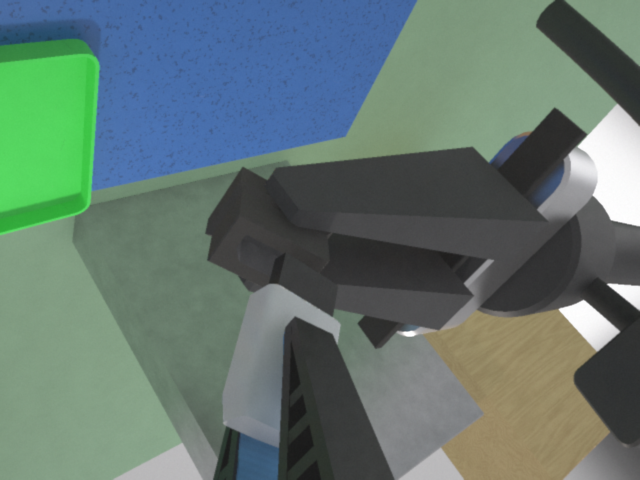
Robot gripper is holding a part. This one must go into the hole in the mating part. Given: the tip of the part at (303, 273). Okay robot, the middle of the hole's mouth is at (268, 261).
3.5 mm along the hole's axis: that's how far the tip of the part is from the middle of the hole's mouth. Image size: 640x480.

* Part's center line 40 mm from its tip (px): (272, 420)
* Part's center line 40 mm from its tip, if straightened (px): (308, 391)
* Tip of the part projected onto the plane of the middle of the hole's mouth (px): (303, 265)
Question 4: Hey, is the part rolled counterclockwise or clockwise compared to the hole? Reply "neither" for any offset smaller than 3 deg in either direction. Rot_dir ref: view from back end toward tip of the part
Clockwise
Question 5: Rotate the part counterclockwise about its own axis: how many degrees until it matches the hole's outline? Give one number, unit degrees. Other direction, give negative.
8.2
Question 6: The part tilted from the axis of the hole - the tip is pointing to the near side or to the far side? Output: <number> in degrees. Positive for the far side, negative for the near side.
-17.9
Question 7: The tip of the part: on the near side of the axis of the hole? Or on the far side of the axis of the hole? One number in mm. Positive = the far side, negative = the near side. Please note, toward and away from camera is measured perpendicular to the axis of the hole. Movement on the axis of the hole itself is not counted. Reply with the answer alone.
2
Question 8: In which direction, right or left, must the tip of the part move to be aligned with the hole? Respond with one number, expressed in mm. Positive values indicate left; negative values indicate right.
9
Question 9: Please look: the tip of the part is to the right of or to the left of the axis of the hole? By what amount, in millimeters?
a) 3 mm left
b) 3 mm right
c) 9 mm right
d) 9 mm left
c
